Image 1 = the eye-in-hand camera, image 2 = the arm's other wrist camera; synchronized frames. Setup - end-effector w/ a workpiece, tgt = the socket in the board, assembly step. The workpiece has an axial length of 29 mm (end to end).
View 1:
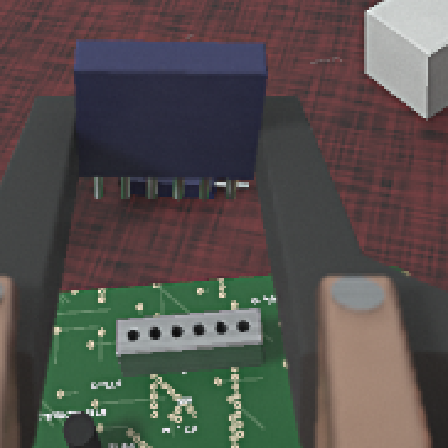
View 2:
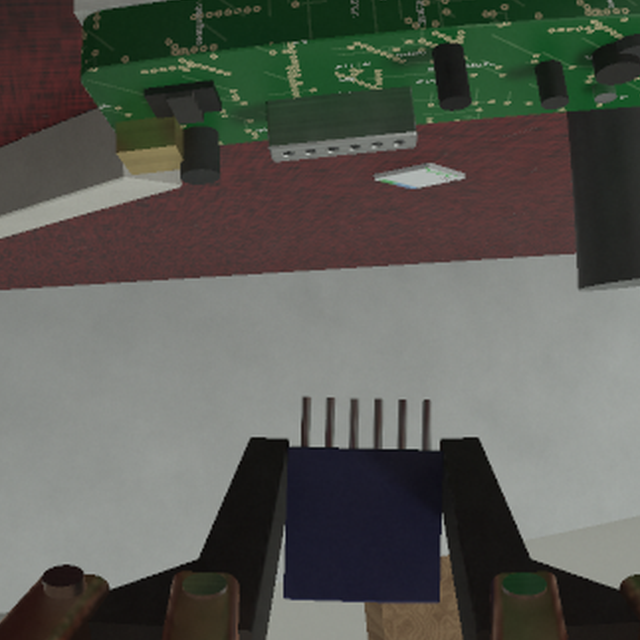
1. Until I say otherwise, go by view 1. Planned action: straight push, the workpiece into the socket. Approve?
Not yet. Tilt the workpiece's tail end 6.8° left, pivoting on its tip. Turn it 2.2° counterclockwise, as seen from its tail end. Then guide it straight in.
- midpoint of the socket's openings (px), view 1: (188, 330)
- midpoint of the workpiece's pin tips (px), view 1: (164, 195)
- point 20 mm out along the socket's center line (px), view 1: (177, 267)
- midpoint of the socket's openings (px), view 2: (343, 148)
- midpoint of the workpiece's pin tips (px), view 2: (366, 399)
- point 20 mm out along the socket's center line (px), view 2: (354, 270)
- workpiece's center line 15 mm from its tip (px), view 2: (364, 502)
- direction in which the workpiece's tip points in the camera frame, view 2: [0.03, -0.96, 0.28]
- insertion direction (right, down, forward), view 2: [-0.09, -0.95, 0.28]
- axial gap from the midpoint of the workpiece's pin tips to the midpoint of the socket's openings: 39.6 mm
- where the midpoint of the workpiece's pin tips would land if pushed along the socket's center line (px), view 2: (343, 148)
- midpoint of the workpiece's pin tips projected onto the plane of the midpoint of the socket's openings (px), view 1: (188, 330)
